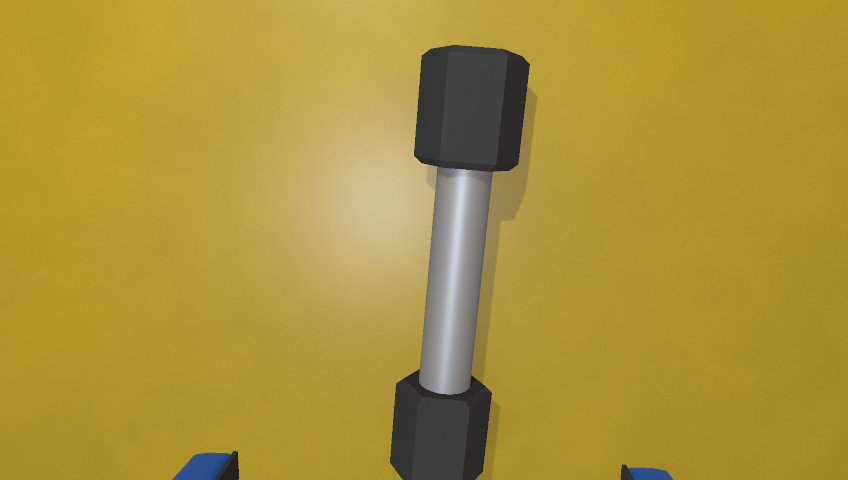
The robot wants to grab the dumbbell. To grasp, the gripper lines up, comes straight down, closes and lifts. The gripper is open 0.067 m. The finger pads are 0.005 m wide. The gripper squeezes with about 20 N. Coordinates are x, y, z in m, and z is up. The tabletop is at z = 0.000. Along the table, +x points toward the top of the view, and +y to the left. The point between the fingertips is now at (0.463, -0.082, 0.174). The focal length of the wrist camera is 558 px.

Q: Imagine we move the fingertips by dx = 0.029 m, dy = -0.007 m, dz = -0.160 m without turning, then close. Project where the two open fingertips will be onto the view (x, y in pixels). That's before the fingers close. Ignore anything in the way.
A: (380, 194) and (530, 197)

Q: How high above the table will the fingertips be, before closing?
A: 0.014 m

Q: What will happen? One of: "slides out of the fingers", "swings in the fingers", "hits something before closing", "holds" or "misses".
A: swings in the fingers
